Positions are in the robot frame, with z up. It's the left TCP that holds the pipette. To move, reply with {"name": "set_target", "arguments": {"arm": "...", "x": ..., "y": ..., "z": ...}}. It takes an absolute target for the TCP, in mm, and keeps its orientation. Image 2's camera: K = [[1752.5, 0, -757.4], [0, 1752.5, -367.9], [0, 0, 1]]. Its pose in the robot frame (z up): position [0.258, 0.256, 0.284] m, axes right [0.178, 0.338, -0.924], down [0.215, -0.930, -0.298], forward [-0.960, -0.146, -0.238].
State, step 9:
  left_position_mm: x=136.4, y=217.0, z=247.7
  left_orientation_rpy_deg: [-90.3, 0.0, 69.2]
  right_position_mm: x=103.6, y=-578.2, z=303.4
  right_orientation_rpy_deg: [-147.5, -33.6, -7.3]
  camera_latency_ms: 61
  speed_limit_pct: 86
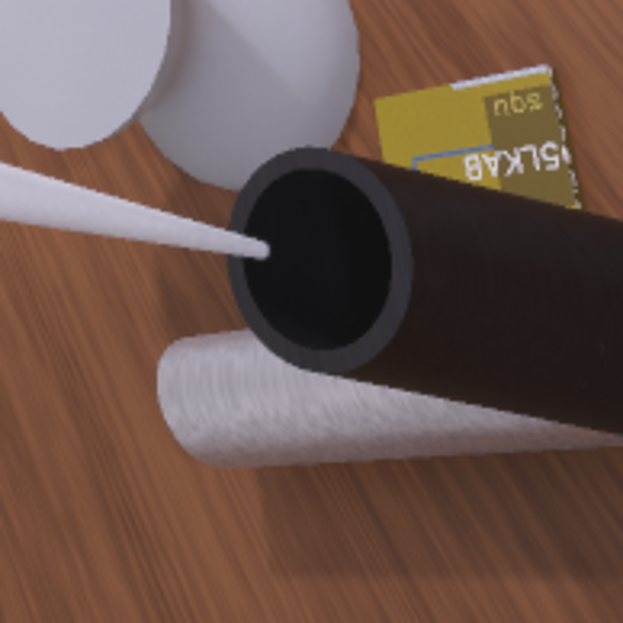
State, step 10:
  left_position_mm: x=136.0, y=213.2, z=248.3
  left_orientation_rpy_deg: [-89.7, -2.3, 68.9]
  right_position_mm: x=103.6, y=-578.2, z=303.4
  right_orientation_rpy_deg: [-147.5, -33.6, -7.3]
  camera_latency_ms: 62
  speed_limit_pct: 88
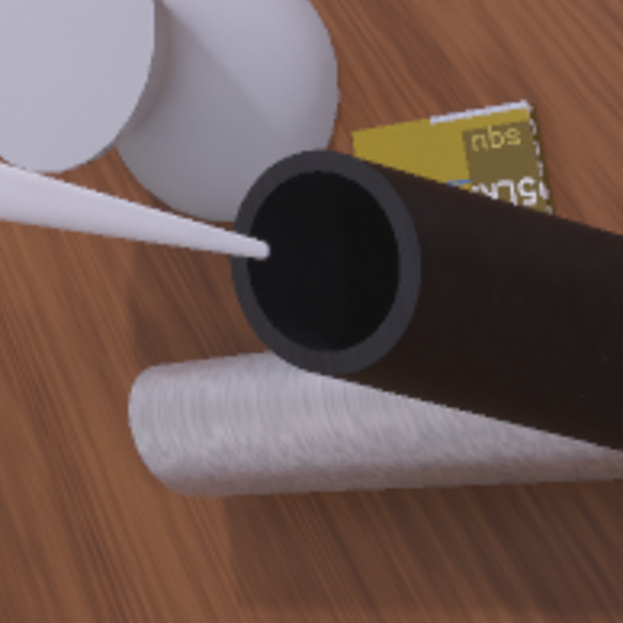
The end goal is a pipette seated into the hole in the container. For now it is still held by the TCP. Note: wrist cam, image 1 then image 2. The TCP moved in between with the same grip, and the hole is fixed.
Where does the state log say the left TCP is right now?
x=136.0, y=213.2, z=248.3
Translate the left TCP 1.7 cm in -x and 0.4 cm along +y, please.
{"name": "set_target", "arguments": {"arm": "left", "x": 119.0, "y": 217.2, "z": 248.3}}
